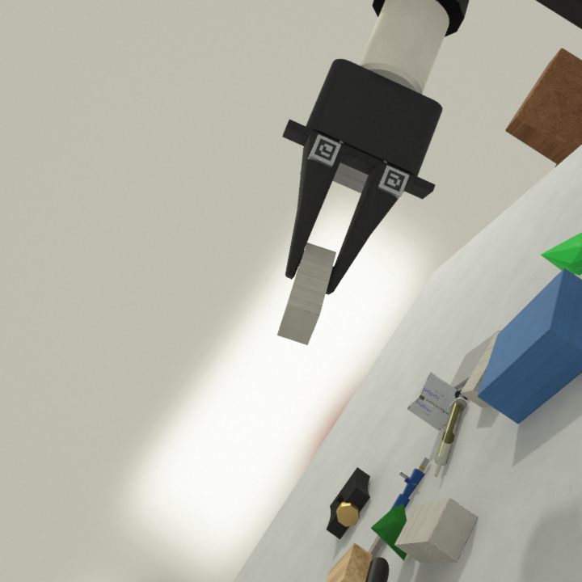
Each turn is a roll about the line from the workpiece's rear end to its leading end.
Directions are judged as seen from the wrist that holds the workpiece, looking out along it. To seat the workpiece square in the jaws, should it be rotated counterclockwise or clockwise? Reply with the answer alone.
Counterclockwise

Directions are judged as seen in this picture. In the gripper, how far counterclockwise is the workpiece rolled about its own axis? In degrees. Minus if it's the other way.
7

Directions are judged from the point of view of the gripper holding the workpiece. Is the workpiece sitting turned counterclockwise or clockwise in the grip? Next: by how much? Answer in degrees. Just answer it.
7° clockwise
